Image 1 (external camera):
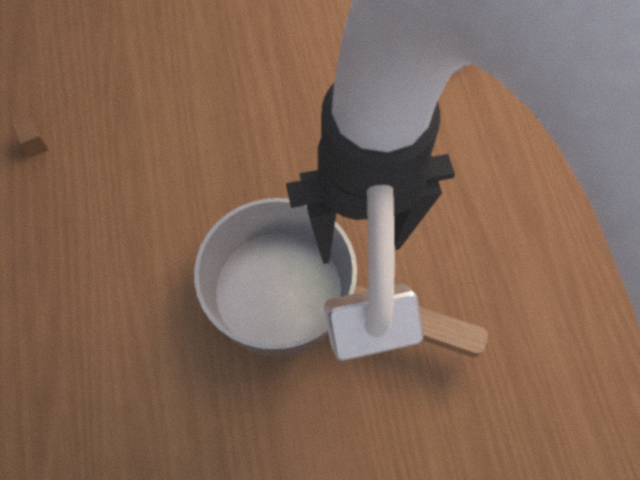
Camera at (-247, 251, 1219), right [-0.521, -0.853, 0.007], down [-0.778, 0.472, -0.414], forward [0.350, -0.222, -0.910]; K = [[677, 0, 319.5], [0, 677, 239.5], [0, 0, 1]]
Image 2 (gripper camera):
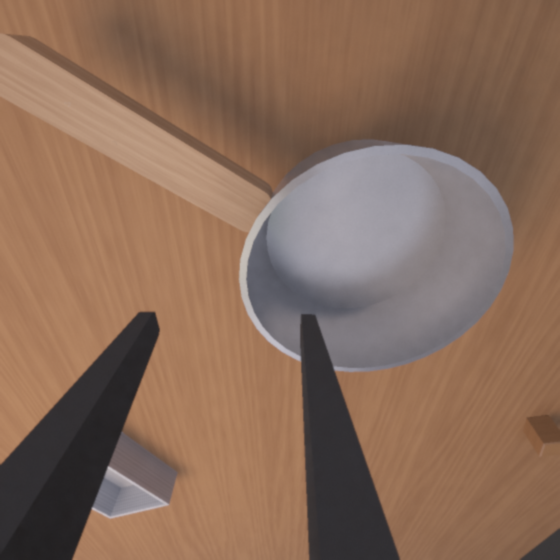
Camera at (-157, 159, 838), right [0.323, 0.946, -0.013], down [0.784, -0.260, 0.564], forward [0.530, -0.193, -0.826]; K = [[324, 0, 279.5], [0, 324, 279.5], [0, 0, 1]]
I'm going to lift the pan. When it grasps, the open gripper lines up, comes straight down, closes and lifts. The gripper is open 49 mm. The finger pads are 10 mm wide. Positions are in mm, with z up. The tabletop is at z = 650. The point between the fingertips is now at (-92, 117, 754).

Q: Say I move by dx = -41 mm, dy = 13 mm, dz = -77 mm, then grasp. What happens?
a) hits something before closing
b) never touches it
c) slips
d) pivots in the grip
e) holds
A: a

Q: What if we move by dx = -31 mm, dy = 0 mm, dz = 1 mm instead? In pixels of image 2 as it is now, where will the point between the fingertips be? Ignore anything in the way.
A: (184, 248)

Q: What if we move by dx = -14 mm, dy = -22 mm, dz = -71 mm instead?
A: (198, 220)

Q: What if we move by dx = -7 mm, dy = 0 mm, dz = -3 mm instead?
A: (221, 301)

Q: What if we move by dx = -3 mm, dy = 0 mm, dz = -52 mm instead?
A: (242, 242)
